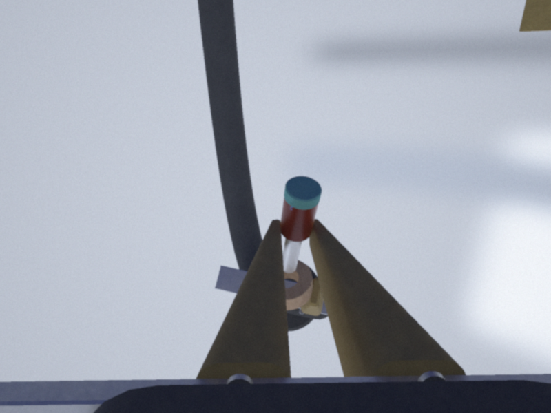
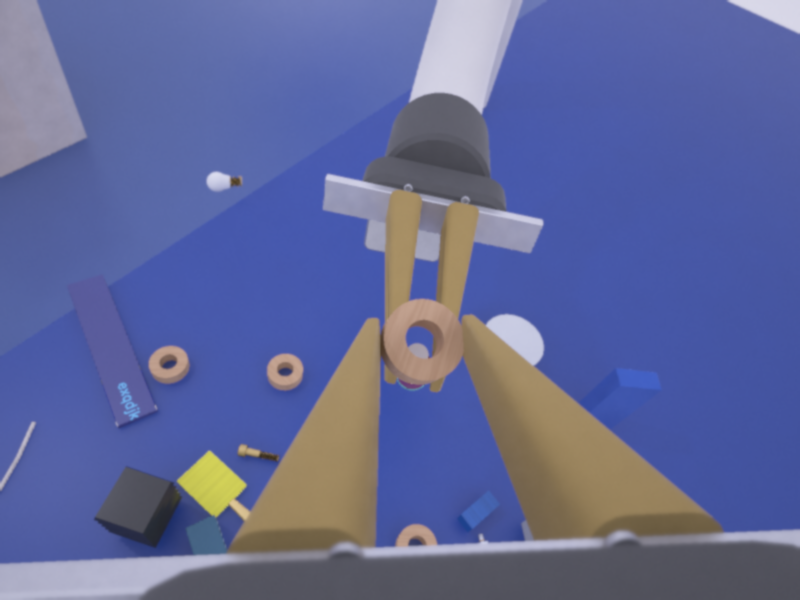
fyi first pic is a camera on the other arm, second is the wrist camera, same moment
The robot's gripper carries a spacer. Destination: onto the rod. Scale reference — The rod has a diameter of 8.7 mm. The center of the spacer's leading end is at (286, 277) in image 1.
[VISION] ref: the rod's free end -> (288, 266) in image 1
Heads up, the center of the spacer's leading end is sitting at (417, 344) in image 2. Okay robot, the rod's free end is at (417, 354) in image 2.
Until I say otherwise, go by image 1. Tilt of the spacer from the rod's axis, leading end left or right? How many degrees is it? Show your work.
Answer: Leading end at (286, 277)
10 mm back along its center line: (288, 287)
If it were straight, that would be at (284, 287)
The difference has a component of 3.4 px right
At about 1.7 px/mm, that's 3.4 / 1.7 = 2.0 mm
Its back end leans asin(2.0 / 10) = 12° that way, so its leading end points left
=> Left, 12°

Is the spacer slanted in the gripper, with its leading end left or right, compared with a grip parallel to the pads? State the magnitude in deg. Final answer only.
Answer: Left, 12°

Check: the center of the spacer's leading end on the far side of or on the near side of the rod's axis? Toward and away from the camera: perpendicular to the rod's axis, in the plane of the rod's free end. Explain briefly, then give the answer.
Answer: Leading end at (286, 277), rod at (288, 266)
Gap along the axis ≈ 8.0 mm
Pushed straight on, it lands at (288, 269)
Its miss has a component of 3.5 px to the near side
Scale that way ≈ 1.5 px/mm
Offset = 3.5 / 1.5 = 2.3 mm
=> Near side

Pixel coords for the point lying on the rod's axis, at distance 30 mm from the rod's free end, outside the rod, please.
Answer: (283, 294)

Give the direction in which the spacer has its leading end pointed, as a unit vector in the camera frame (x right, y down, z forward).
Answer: [-0.11, -0.73, -0.67]

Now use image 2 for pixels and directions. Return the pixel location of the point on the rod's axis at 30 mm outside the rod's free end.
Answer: (420, 340)

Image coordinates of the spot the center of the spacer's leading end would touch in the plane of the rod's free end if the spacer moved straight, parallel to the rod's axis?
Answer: (417, 348)
